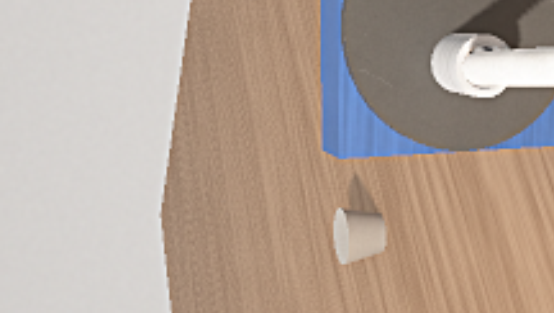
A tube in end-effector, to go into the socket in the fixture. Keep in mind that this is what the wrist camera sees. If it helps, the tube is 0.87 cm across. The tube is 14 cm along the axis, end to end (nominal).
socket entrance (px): [485, 66]
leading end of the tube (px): [478, 68]
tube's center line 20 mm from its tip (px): [511, 67]
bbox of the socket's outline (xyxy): [466, 46, 503, 86]
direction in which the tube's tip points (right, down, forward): [-0.44, -0.01, 0.90]
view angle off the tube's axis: 23.2°
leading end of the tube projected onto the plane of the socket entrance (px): [462, 66]
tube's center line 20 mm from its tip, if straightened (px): [511, 73]
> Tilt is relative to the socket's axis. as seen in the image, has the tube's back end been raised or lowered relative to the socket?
it's been raised.
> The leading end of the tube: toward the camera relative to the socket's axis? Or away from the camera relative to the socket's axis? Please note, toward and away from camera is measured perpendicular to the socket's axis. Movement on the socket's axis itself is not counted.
toward
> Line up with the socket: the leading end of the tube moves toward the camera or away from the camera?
away
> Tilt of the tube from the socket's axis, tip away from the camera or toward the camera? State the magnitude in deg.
away, 0.5°
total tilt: 3.8°
